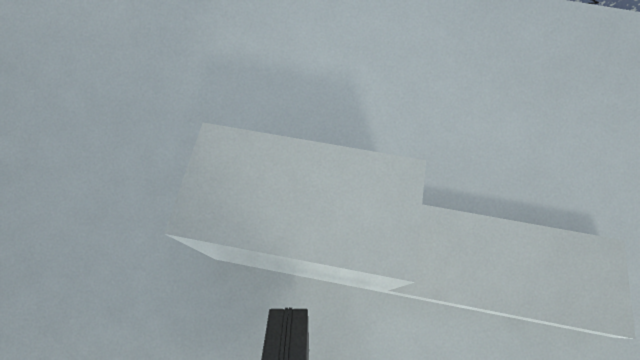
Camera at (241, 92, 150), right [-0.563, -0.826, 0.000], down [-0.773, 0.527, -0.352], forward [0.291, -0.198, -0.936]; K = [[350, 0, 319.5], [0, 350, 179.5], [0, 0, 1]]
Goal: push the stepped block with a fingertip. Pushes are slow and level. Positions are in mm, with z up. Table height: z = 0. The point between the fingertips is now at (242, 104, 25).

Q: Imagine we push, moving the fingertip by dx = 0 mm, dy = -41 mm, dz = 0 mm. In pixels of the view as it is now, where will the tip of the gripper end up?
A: (389, 257)

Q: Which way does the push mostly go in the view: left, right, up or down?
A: right

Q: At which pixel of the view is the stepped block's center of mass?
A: (349, 229)

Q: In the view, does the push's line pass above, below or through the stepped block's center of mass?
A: Below it

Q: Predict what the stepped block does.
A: It slides, and turns counterclockwise by about 15° (seen from above).

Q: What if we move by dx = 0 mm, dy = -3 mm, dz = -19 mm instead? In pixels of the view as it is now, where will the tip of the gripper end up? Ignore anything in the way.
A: (301, 321)
